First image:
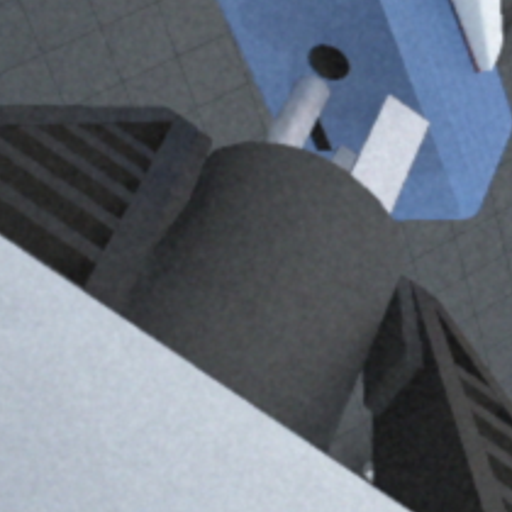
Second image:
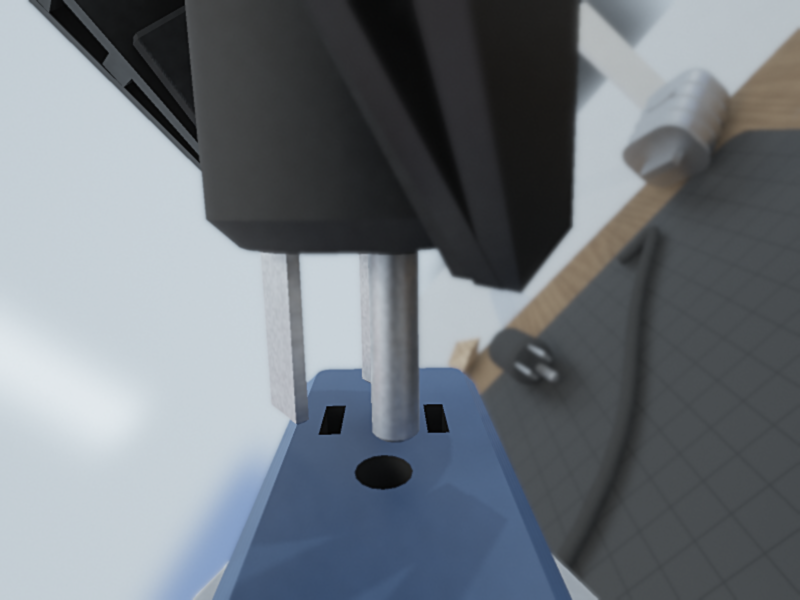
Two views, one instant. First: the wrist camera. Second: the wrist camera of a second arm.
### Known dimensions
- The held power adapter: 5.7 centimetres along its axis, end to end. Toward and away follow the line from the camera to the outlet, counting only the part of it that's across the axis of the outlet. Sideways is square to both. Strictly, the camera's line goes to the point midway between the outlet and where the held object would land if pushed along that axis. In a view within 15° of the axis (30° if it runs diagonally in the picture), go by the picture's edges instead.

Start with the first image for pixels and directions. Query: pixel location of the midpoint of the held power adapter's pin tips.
[349, 112]
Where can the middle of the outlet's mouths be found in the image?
[343, 98]
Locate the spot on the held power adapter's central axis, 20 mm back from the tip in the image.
[295, 221]
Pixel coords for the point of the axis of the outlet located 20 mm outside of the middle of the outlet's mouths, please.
[286, 199]
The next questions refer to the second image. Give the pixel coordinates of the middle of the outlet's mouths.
[384, 440]
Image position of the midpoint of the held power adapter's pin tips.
[362, 414]
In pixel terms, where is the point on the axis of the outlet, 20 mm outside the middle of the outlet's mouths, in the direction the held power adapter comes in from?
[381, 265]
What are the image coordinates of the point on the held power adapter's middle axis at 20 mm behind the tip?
[357, 231]
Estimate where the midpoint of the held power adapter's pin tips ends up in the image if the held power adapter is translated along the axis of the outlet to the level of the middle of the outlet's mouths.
[363, 441]
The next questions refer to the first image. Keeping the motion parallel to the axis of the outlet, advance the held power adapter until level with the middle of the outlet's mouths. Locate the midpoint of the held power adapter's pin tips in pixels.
[358, 96]
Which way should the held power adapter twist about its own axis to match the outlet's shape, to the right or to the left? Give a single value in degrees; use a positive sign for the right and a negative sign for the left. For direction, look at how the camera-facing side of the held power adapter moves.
38
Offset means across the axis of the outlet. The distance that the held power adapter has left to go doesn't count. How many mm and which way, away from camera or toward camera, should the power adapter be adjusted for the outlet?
1.7 mm away from the camera.
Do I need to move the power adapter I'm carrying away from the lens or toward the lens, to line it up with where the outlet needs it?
I need to move it away from the lens.
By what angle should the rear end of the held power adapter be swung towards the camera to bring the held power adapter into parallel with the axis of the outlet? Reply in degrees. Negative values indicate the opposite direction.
1
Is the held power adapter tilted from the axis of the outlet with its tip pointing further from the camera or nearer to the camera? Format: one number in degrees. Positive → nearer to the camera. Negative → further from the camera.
1
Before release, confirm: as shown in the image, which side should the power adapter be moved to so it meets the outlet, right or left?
Left
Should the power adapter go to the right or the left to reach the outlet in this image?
The left
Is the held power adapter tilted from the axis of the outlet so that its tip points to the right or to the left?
Left
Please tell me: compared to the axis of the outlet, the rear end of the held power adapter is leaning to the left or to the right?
Right
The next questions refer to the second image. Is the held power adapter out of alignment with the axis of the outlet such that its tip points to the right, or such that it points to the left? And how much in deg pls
0 degrees
